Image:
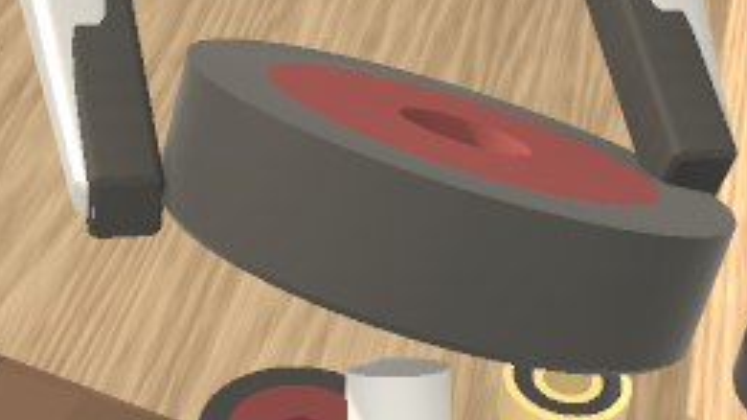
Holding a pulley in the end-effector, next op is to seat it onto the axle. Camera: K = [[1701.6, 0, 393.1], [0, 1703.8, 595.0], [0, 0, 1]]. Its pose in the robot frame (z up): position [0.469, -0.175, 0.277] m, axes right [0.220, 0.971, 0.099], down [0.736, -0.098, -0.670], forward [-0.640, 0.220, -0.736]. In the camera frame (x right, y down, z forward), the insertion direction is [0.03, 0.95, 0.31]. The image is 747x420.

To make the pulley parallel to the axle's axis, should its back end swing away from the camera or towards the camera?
away
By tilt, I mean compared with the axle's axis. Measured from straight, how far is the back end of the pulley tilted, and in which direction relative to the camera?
7°, toward the camera
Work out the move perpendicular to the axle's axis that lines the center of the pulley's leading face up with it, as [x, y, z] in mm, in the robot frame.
[-1.0, -2.3, -0.6]
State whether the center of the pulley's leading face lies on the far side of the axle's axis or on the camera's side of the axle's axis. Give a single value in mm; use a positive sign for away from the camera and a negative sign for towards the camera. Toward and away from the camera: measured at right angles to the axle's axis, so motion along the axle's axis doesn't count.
-0.5
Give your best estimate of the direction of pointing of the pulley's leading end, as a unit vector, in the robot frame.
[0.31, -0.27, -0.91]
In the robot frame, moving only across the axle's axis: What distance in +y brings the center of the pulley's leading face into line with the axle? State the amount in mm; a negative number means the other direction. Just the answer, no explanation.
-2.3
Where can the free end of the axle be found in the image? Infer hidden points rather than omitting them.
(398,367)
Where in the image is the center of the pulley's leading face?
(424,265)
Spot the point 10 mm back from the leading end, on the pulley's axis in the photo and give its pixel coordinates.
(459,153)
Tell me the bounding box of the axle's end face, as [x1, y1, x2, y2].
[346, 357, 449, 377]
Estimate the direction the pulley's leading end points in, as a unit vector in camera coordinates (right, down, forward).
[-0.28, 0.87, 0.41]
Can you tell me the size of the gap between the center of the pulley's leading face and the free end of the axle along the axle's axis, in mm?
9.0 mm
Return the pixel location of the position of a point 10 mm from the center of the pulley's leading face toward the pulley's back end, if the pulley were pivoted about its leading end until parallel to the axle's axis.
(422,146)
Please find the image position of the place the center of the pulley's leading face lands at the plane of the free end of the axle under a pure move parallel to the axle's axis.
(426,367)
